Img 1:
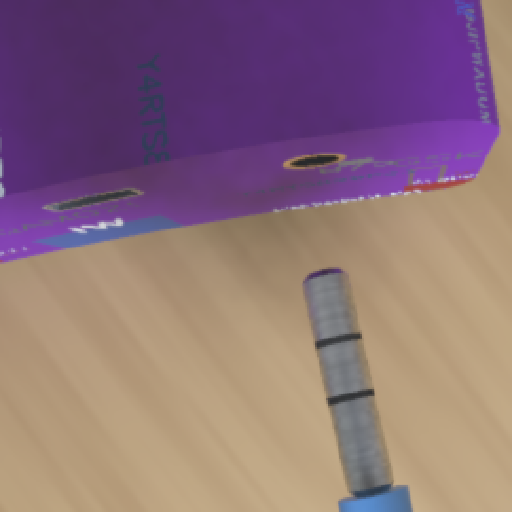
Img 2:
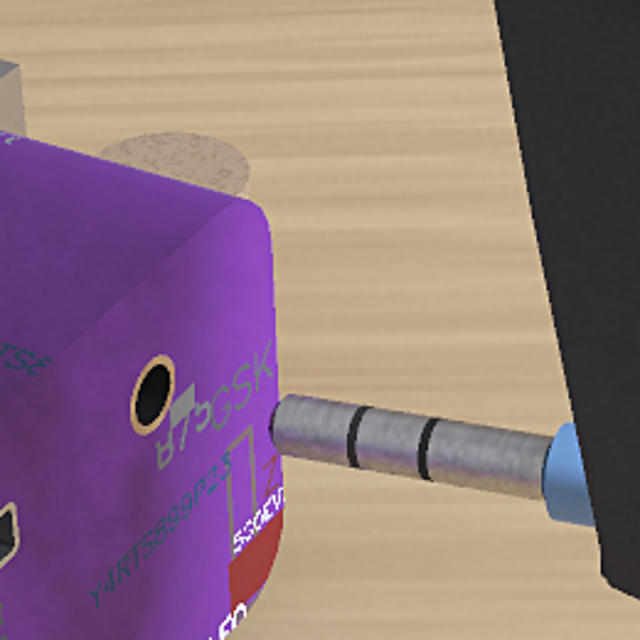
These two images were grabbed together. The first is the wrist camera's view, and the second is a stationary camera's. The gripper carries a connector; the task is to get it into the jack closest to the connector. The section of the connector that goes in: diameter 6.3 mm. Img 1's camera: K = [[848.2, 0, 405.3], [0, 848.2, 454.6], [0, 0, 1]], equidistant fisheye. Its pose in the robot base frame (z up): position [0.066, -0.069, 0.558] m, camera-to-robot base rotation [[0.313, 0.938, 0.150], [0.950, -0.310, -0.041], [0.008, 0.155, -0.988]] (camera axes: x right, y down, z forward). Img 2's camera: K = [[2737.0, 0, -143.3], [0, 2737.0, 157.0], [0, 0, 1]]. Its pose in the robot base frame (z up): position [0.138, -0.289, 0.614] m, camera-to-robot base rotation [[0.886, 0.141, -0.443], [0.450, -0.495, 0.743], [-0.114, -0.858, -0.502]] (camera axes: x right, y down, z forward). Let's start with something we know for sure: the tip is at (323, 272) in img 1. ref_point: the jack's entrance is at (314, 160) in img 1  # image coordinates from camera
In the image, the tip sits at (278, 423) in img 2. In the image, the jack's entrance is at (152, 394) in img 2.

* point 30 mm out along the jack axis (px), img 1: (342, 377)
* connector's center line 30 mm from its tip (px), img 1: (372, 493)
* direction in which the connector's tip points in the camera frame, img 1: [-0.22, -0.97, -0.05]
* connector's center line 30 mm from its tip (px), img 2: (562, 471)
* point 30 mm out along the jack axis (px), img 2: (407, 480)
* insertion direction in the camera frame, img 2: [-0.78, -0.23, 0.58]
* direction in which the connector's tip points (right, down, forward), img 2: [-0.82, -0.10, 0.56]
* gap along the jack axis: 15.7 mm
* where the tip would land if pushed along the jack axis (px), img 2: (148, 379)
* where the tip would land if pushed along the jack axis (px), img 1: (309, 158)
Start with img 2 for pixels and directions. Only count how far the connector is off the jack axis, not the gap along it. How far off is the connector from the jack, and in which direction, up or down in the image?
1.4 mm up
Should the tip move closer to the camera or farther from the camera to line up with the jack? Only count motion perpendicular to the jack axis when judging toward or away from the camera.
farther
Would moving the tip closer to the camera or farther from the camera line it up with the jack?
farther
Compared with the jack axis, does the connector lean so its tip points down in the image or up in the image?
down
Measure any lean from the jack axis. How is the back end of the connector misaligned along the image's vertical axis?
Tilted up
